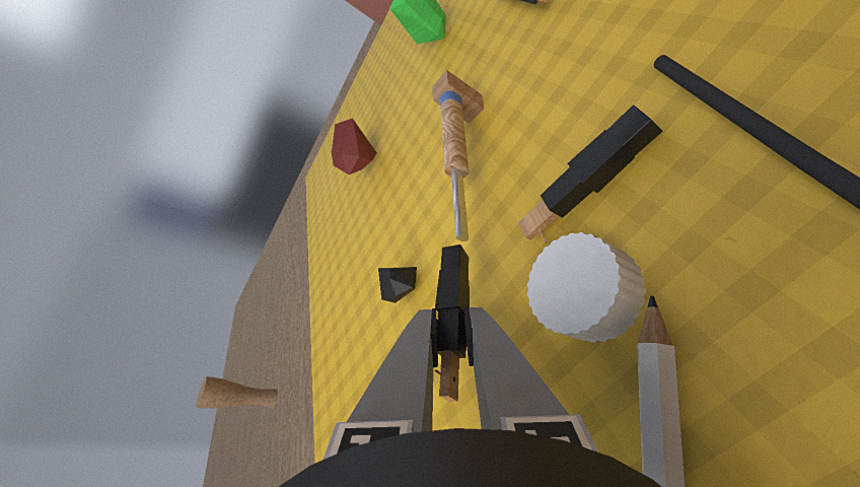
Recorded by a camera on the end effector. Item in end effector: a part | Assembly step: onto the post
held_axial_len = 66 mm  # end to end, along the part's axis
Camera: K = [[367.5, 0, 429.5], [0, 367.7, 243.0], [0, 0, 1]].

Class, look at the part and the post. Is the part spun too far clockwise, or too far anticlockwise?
clockwise
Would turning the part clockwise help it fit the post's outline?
No.
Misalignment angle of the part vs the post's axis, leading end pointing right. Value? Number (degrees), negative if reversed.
5.5
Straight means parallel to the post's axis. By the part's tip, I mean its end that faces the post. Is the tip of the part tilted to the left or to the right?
The tip is tilted to the right.
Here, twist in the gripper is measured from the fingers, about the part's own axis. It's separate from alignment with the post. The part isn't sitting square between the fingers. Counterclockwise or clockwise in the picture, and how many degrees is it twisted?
Counterclockwise, 19.7°
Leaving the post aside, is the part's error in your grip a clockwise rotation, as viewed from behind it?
No
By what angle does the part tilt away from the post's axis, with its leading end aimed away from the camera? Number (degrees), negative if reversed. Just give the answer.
2.2
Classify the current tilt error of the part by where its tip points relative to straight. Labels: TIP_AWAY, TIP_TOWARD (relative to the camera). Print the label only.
TIP_AWAY
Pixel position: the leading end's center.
(455, 252)
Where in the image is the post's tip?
(462, 238)
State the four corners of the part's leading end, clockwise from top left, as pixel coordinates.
(441, 247), (460, 243), (469, 257), (450, 260)
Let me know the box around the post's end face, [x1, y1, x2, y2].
[455, 235, 468, 241]
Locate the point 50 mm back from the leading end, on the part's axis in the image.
(450, 356)
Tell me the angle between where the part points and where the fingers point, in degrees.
39.8 degrees
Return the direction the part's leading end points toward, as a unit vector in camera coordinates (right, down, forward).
[0.08, -0.83, 0.55]
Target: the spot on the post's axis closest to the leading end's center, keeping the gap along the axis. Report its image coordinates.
(463, 253)
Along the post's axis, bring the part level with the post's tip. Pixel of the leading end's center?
(454, 236)
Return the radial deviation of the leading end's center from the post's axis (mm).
4.3 mm
